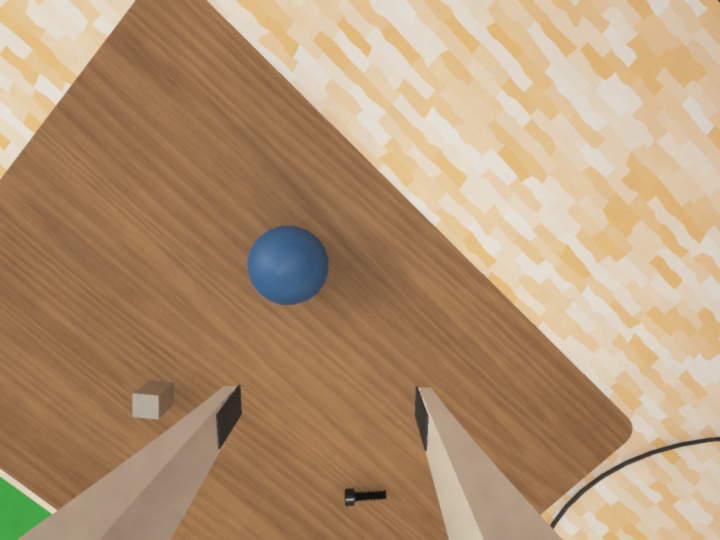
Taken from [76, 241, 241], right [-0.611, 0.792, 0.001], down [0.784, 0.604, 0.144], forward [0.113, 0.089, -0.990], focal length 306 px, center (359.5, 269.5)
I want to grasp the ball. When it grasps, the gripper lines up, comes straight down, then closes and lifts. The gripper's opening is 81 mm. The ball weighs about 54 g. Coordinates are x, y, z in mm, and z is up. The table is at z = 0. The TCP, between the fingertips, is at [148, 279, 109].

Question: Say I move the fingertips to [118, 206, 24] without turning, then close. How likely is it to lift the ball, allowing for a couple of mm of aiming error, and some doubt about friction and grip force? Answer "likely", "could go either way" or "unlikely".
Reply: likely

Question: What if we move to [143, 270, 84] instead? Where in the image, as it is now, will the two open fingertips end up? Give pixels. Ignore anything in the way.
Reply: [250, 357] and [399, 358]

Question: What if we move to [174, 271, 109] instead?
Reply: [197, 429] and [368, 430]

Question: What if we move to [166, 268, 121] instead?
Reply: [186, 430] and [375, 432]

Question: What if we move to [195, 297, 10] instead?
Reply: [274, 386] and [374, 386]

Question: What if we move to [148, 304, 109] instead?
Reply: [285, 429] and [456, 430]

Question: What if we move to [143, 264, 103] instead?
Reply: [226, 365] and [395, 367]

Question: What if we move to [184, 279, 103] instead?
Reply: [205, 444] and [368, 445]

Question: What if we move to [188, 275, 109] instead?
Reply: [187, 455] and [356, 457]
